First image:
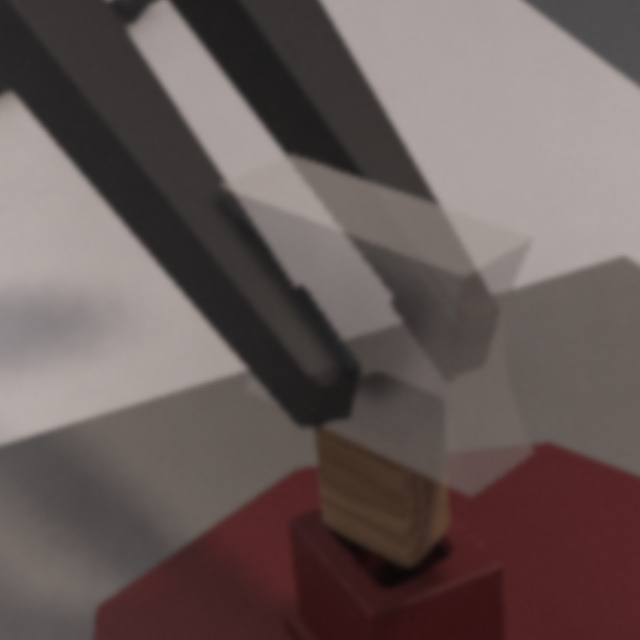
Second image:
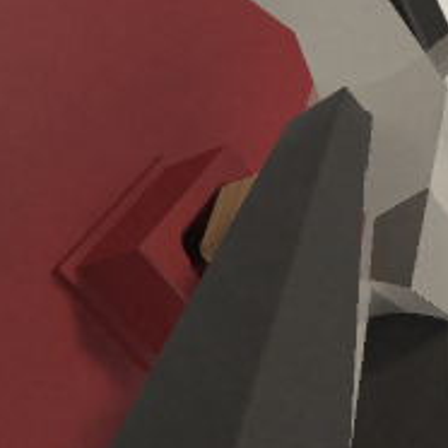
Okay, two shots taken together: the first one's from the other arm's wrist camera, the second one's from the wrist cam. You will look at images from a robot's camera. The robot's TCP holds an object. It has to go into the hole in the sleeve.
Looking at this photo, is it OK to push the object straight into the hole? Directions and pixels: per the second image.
No. Twist the object 18.9 degrees clockwise, as seen from its back end. Then slide it straight in.
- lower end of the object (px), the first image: (392, 527)
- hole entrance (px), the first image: (392, 540)
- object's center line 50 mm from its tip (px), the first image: (370, 221)
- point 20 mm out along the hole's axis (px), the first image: (384, 429)
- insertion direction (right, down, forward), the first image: [0.01, 0.82, 0.58]
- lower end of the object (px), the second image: (235, 234)
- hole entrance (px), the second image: (226, 237)
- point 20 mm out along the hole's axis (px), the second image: (303, 214)
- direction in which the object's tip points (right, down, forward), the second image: [-0.74, 0.30, 0.60]
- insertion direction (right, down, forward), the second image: [-0.74, 0.30, 0.60]
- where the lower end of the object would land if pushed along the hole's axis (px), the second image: (226, 236)
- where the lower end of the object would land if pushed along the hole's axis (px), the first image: (393, 540)
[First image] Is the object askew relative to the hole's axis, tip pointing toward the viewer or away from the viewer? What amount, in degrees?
0.0 degrees
